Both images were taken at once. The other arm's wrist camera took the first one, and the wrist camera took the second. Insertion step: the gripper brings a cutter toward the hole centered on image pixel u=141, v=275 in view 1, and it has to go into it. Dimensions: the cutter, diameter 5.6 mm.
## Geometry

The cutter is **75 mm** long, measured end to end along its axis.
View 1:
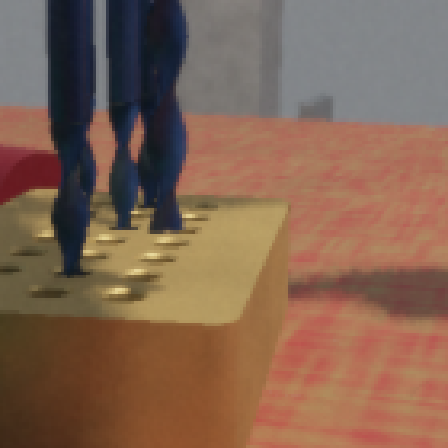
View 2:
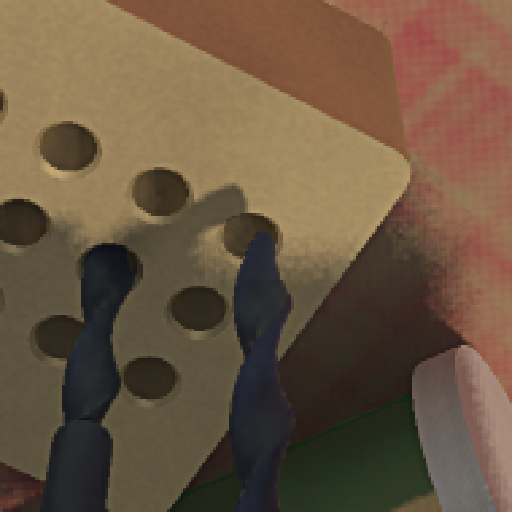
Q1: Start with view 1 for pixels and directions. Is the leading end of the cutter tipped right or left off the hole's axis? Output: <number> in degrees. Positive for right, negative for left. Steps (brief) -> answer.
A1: Leading end at (166, 230)
20 mm back along its center line: (166, 84)
If it were straight, that would be at (166, 84)
The difference has a component of 0.0 px left
At about 7.47 px/mm, that's 0.0 / 7.47 = 0.0 mm
Its tail end leans asin(0.0 / 20) = 0° that way
Answer: 0
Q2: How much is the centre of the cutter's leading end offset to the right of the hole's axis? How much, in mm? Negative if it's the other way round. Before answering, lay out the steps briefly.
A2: Leading end at (166, 230), hole at (141, 275)
Gap along the axis ≈ 9.2 mm
Pushed straight in, it lands at (166, 294)
Its miss has a component of 24.8 px right
Scale that way ≈ 6.87 px/mm
Offset = 24.8 / 6.87 = 3.6 mm
Answer: +3.6
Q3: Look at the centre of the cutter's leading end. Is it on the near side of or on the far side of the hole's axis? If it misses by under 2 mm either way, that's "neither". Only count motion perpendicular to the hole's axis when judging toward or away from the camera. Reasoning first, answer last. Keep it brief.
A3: View 1: leading end at (166, 230), hole at (141, 275)
View 2: leading end at (263, 254), hole at (159, 196)
Let g be the gap along the axis, d the offset away from view 1's camera, and s the offset to the right in view 1
s ≈ 3.6 mm
In view 1 it looks 6.2 mm out along the axis: 0.97 g + 0.26 d = 6.2
In view 2 it looks 10.8 mm across the axis (right is positive): -0.98 d + 0.2 s = 10.8
Solving: g = 9.1 mm, d = -10.3 mm
Answer: Near side
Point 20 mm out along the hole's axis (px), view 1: (140, 143)
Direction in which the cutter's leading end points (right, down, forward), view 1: [-0.01, 0.97, 0.23]
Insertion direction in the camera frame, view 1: [-0.01, 0.97, 0.23]
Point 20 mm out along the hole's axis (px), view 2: (143, 336)
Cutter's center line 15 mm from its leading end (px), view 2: (262, 369)
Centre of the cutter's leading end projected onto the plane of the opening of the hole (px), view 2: (263, 194)
